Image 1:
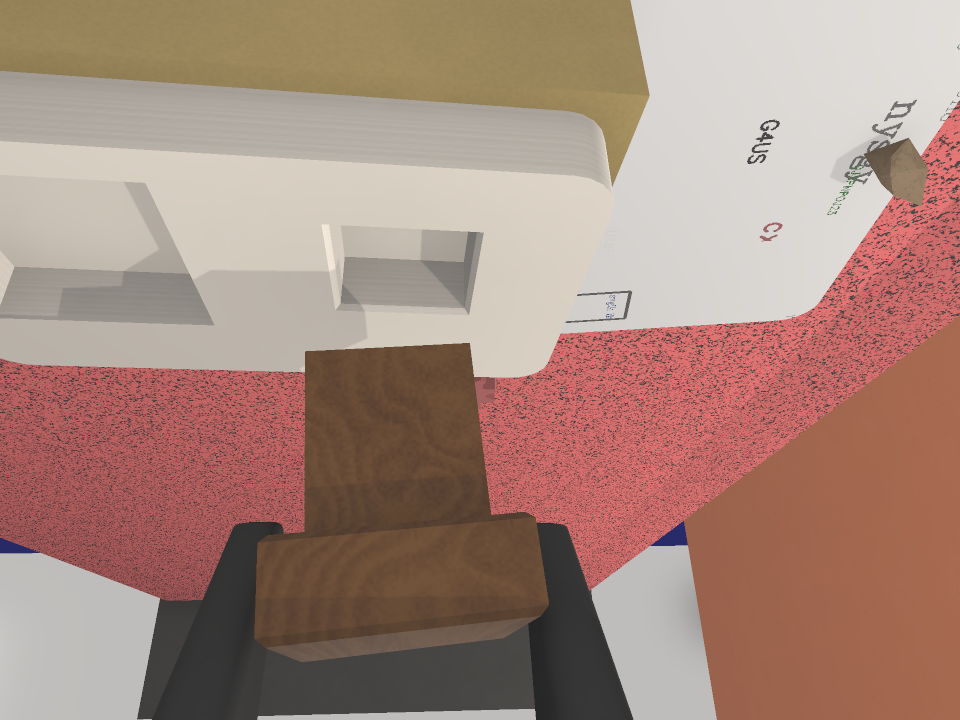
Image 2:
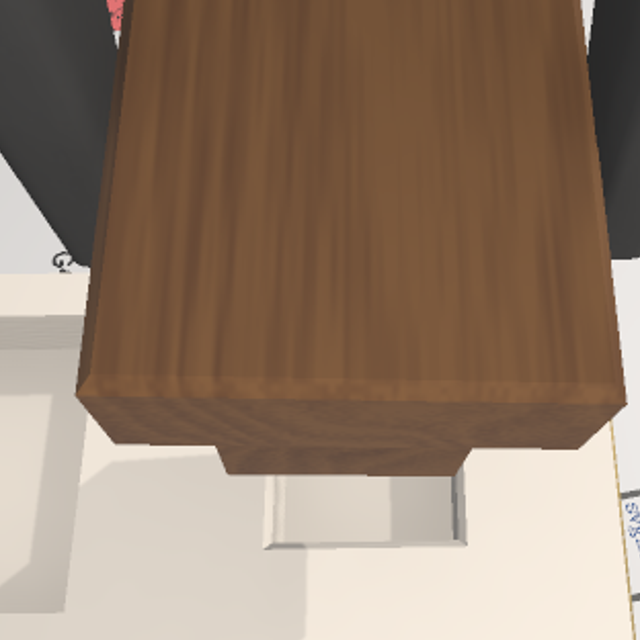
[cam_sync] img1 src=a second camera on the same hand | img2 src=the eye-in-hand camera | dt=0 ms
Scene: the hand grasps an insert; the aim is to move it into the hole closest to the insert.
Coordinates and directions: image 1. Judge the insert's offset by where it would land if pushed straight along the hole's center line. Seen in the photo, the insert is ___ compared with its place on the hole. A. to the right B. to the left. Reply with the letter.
B
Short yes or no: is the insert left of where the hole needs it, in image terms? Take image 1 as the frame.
Yes
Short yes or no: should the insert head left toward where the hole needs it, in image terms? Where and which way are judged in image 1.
No
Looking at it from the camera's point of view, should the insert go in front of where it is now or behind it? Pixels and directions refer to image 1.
behind
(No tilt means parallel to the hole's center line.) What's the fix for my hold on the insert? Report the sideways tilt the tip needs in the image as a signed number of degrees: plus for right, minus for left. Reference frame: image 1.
5°
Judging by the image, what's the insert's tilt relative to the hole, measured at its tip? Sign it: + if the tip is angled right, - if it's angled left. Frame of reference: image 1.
-5°
